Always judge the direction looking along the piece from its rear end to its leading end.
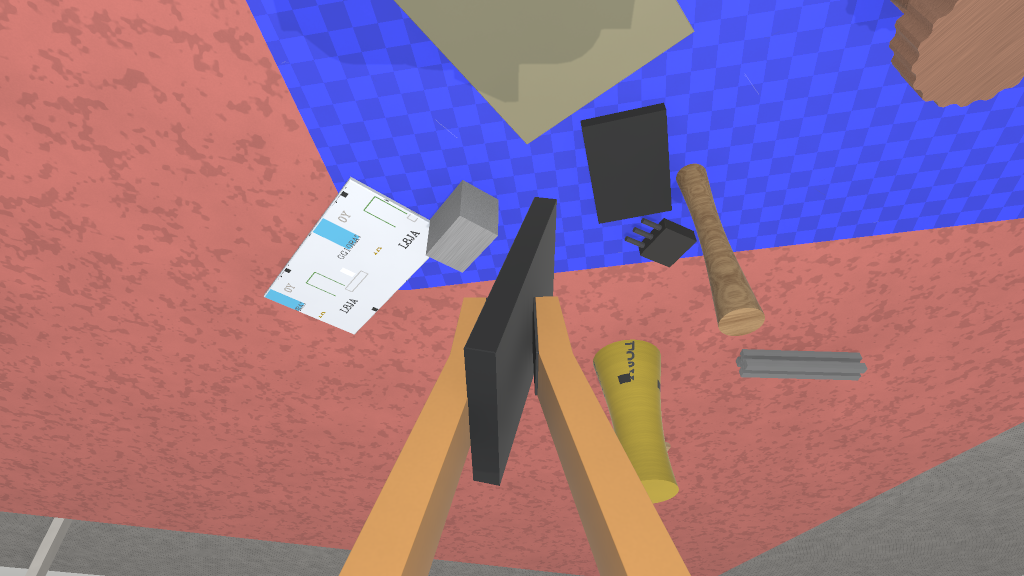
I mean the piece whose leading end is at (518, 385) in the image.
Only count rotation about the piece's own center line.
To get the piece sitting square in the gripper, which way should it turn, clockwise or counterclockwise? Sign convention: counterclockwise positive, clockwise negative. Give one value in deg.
14
